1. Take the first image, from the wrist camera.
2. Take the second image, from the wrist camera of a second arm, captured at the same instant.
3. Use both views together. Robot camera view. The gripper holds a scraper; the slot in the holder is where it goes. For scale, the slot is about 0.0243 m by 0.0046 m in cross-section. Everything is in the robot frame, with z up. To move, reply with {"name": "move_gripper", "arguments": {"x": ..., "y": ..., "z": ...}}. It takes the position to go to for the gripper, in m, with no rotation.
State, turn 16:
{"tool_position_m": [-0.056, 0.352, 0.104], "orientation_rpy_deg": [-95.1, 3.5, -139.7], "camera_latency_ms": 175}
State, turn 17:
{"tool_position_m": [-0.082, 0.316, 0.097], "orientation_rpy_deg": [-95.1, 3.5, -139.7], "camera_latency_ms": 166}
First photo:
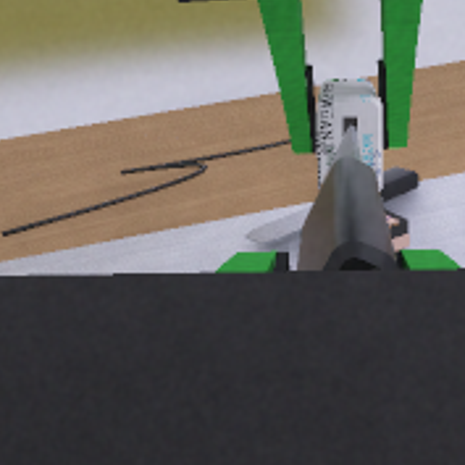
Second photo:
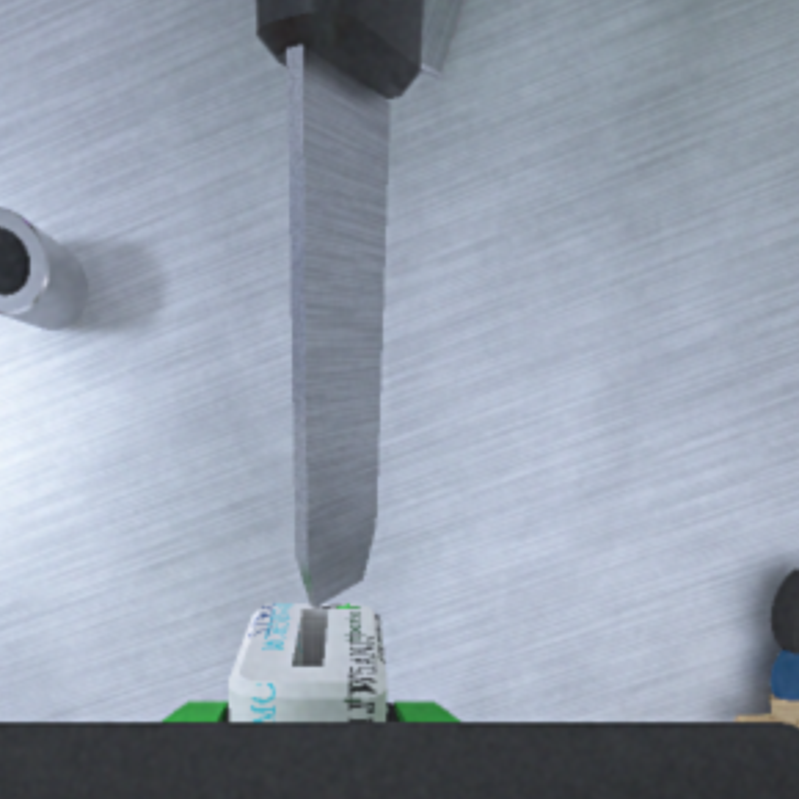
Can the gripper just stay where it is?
{"name": "move_gripper", "arguments": {"x": -0.082, "y": 0.316, "z": 0.097}}
